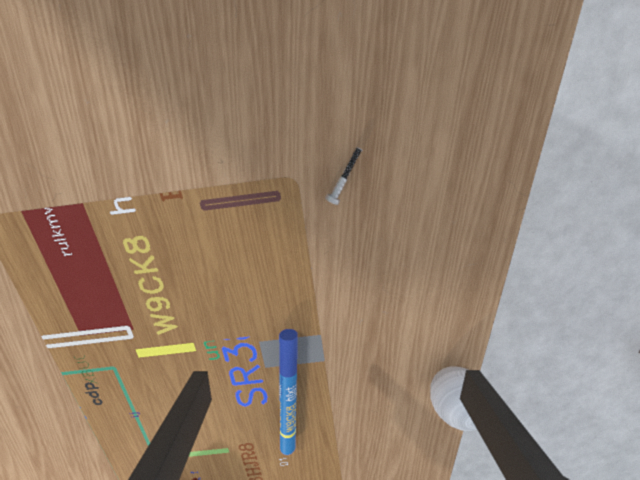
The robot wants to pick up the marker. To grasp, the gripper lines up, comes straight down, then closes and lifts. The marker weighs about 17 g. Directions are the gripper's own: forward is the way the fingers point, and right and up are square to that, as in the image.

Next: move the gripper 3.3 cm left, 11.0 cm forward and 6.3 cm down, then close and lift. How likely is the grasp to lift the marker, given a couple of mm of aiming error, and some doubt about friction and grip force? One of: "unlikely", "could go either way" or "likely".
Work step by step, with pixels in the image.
Open fingertips: [225, 338] and [350, 338]
Their height above the table: 0.9 cm
Way in: clear.
The fingers overlap it by 0.8 cm from their tips.
Width at the pads: 1.6 cm
Once gripped, the pads press on it about 5° from head-on.
Weight: about 17 g
Center of mass: [288, 395], 6.5 cm horizontally from the middle of where it's gripped
The pads can hold that.
Answer: likely
